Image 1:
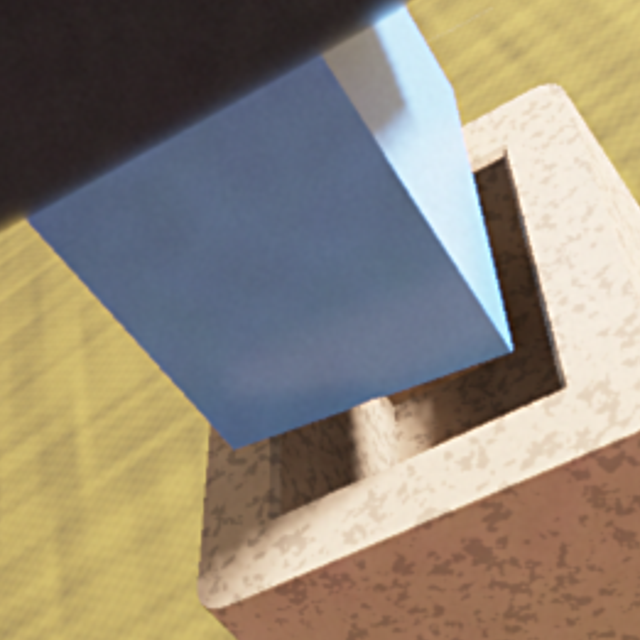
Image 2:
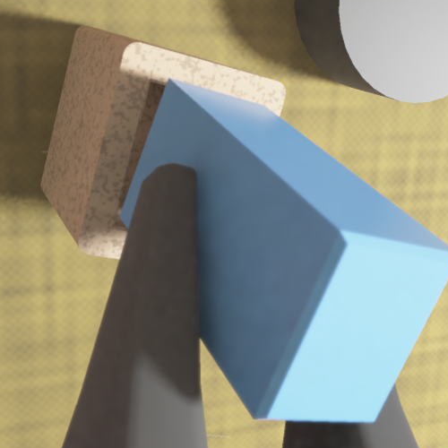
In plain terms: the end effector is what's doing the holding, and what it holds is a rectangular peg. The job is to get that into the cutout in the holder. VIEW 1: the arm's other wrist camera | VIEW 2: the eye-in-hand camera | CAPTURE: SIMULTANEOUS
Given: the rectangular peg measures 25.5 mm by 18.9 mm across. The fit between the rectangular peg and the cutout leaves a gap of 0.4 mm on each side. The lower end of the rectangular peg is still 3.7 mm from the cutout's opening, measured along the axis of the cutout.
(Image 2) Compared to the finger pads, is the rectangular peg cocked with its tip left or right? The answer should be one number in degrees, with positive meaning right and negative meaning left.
-5
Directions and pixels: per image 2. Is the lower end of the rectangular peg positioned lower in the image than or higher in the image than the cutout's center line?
Higher
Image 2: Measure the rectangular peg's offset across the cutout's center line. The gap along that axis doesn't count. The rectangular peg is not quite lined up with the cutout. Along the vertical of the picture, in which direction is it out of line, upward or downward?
Upward
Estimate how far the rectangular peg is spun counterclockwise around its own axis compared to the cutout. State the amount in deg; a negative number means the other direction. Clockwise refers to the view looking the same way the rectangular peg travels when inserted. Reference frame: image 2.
-2
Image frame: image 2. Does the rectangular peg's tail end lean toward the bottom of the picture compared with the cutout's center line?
Yes
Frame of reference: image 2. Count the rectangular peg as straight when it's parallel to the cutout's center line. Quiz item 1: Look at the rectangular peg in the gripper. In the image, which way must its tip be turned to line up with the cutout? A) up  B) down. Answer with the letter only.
B
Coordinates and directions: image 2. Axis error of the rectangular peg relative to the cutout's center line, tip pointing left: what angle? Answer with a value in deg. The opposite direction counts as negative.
2
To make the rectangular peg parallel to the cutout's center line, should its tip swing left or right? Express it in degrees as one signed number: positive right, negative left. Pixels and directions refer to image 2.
2
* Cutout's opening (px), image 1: [396, 316]
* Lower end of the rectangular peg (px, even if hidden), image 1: [356, 266]
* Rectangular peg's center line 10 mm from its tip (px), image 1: [289, 171]
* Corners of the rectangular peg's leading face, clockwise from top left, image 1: [245, 197], [446, 112], [500, 353], [254, 440]
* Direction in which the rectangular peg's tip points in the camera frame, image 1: [0.51, 0.66, 0.55]
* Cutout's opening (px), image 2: [184, 166]
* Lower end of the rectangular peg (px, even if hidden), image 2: [190, 158]
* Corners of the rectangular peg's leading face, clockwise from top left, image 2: [170, 82], [255, 107], [208, 224], [124, 209]
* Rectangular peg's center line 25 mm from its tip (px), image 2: [251, 223]
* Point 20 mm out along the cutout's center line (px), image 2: [225, 195]
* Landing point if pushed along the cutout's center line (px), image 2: [183, 153]
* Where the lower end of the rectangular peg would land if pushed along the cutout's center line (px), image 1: [384, 301]
